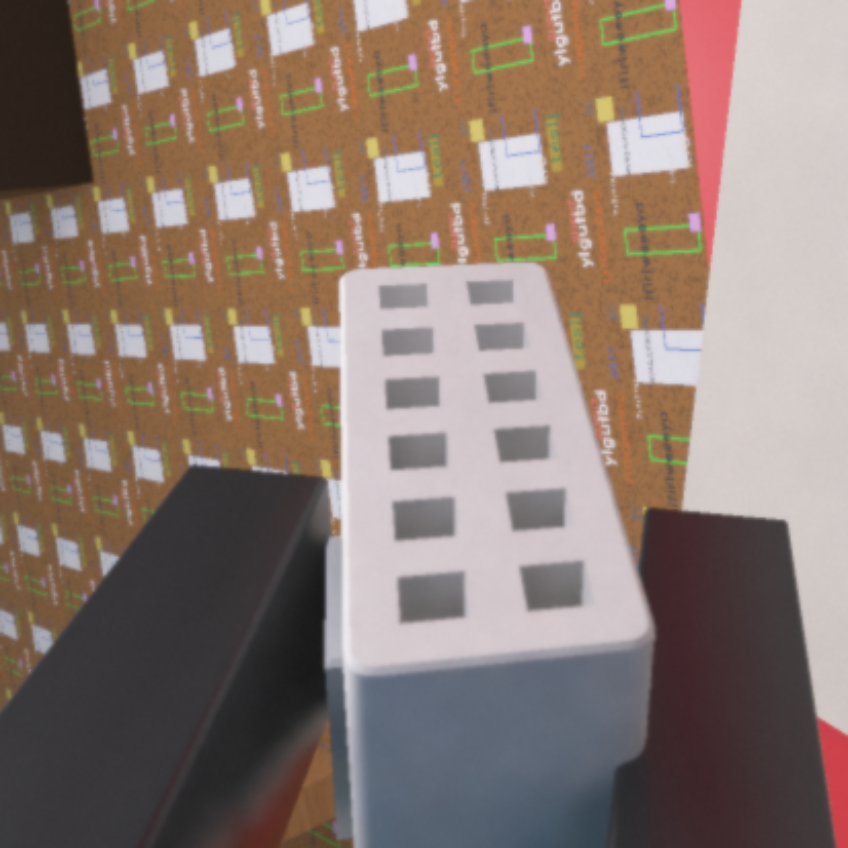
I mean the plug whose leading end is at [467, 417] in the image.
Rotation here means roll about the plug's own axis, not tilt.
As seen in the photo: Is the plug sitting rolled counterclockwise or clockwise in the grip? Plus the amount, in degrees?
16° counterclockwise

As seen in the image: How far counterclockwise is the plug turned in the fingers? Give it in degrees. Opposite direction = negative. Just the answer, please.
16
